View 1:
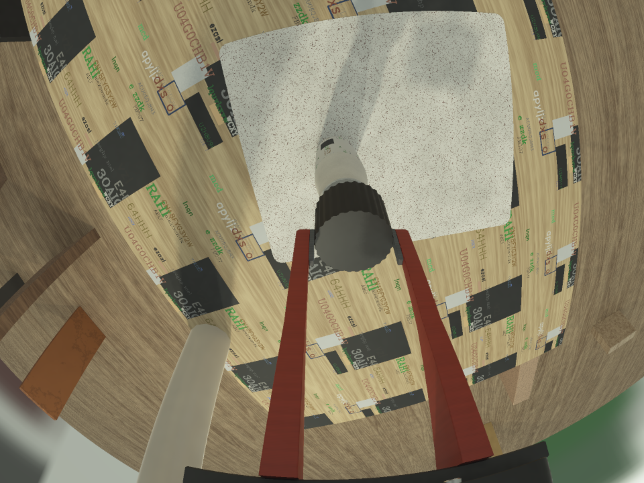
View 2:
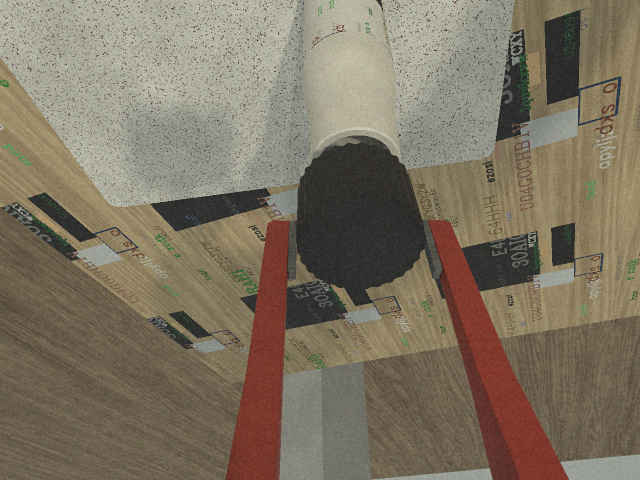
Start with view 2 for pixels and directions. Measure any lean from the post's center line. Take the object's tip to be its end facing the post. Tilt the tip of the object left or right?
Right

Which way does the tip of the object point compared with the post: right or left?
Left

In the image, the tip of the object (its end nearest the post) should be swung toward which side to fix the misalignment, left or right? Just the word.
right

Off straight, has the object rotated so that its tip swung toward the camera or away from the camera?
Away from the camera

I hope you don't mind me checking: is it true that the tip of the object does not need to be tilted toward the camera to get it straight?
No

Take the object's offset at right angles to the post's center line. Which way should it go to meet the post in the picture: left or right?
Right

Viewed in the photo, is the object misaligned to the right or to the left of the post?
Left

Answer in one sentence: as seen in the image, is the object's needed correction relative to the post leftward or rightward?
Its needed correction is rightward.
